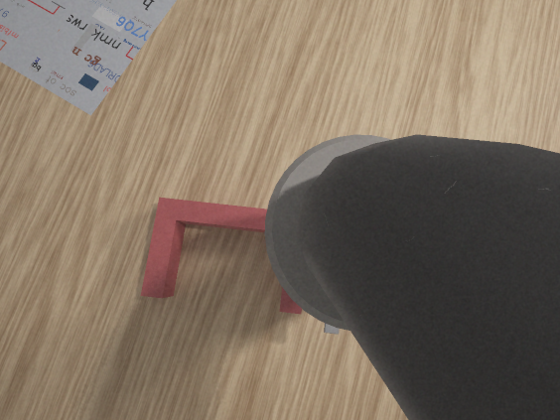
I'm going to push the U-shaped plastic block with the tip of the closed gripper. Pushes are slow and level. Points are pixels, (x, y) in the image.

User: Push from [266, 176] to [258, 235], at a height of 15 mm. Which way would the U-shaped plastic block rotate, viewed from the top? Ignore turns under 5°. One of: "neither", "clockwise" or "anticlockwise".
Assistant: clockwise

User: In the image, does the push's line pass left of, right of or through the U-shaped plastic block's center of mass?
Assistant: Right of it

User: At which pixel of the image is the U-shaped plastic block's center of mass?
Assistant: [233, 240]
